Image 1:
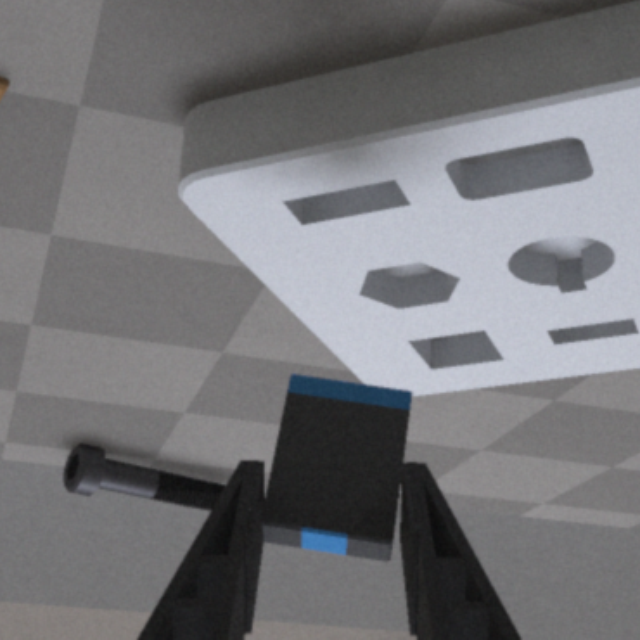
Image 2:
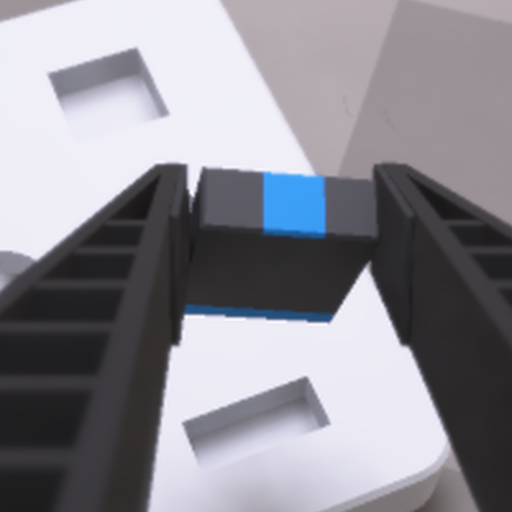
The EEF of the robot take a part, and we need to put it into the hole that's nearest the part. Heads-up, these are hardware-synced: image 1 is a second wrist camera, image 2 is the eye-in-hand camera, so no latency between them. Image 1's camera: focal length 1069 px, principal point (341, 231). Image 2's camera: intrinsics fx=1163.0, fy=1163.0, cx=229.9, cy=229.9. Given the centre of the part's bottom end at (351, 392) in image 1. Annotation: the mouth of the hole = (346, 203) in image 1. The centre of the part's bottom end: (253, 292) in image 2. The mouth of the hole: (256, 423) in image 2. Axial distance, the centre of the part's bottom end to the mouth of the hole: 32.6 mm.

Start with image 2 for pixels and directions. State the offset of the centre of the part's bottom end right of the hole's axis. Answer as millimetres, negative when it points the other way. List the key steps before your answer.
Leading end at (253, 292), hole at (256, 423)
Gap along the axis ≈ 32.6 mm
Pushed straight in, it lands at (248, 404)
Its miss has a component of 8.6 px left
Scale that way ≈ 6.88 px/mm
Offset = 8.6 / 6.88 = 1.2 mm
Answer: -1.2
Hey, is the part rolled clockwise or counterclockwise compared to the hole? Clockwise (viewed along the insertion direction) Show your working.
Across its leading end, its midline runs from (180, 287) to (325, 296)
Matched to the hole, that would run from (185, 313) to (319, 271)
So it's rolled about 22° clockwise
Answer: clockwise
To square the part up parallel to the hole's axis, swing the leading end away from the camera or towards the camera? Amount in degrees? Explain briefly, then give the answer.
Leading end at (253, 292)
20 mm back along its center line: (283, 221)
If it were straight, that would be at (257, 199)
The difference has a component of 19.3 px towards the camera
At about 7.66 px/mm, that's 19.3 / 7.66 = 2.5 mm
Its back end leans asin(2.5 / 20) = 7° that way, so its leading end points away from the camera
Answer: 7° towards
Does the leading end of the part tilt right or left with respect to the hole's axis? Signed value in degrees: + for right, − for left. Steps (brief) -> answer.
Leading end at (253, 292)
20 mm back along its center line: (283, 221)
If it were straight, that would be at (257, 199)
The difference has a component of 27.3 px right
At about 9.28 px/mm, that's 27.3 / 9.28 = 2.9 mm
Its back end leans asin(2.9 / 20) = 8° that way, so its leading end points left
Answer: -8
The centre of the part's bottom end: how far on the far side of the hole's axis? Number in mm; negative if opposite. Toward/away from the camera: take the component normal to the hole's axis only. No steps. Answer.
+2.9
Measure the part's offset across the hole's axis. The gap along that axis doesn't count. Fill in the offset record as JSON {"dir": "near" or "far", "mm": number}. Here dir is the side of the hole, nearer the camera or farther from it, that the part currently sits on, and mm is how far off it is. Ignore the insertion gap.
{"dir": "far", "mm": 2.9}
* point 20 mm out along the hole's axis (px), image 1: (345, 310)
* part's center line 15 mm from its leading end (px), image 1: (336, 481)
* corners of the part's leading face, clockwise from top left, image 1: (294, 373), (409, 390), (406, 410), (294, 393)
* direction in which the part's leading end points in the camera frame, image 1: [0.15, -0.78, 0.60]
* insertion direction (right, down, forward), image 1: [0.01, -0.87, 0.49]
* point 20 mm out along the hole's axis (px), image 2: (259, 360)
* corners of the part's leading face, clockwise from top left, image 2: (181, 263), (324, 273), (325, 321), (179, 311)
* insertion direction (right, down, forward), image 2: [0.00, 0.55, 0.84]
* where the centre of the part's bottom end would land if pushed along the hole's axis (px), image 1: (352, 212)
